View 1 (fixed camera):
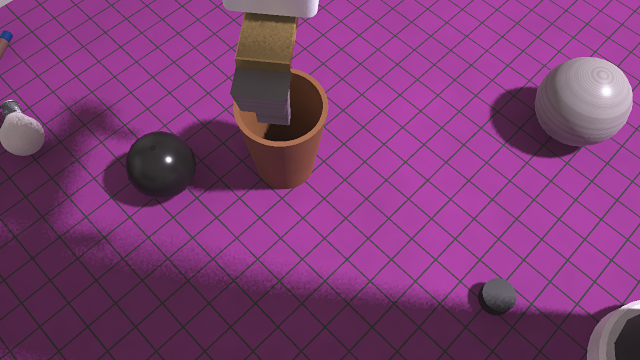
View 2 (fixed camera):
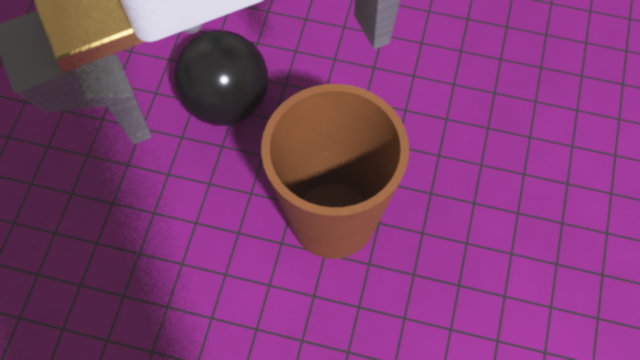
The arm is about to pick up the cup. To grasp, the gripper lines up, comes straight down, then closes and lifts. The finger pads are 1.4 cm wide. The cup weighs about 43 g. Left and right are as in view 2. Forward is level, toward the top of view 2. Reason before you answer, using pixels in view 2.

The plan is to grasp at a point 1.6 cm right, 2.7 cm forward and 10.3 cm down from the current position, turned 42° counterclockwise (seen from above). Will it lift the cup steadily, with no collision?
Open fingertips: (280, 219) and (345, 84)
Their height above the table: 7.0 cm
Way in: clear.
The fingers overlap it by 1.0 cm from their tips.
Width at the pads: 5.9 cm
Once gripped, the pads press on it about 10° from head-on.
Weight: about 43 g
Center of mass: (334, 187), 1.0 cm horizontally from the middle of where it's gripped
The pads can hold that.
Answer: Yes
